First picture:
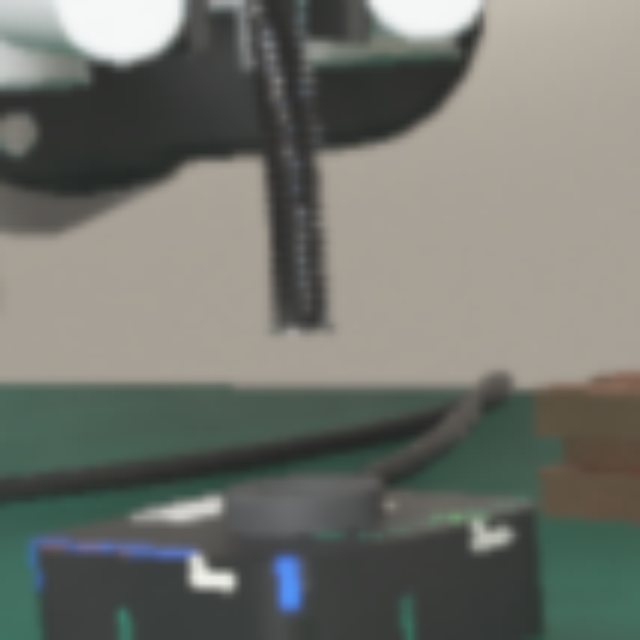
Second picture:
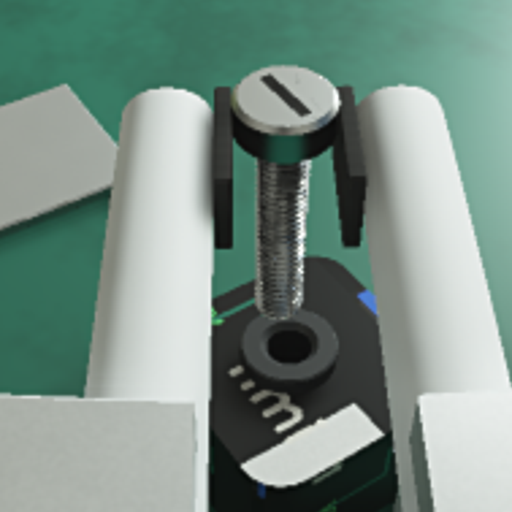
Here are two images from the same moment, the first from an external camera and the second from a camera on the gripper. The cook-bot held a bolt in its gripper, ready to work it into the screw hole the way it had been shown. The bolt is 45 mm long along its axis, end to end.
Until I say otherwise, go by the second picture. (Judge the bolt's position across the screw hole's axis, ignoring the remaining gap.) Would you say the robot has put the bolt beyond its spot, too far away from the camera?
No

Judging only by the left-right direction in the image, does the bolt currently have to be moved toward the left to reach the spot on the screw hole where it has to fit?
No

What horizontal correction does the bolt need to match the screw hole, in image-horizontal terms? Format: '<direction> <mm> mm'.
right 2.2 mm

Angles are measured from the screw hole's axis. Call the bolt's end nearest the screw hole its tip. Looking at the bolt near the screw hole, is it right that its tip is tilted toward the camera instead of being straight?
No

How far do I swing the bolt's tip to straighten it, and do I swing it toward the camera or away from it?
2°, toward the camera

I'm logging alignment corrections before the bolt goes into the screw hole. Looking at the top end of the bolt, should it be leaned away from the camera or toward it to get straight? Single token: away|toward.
away
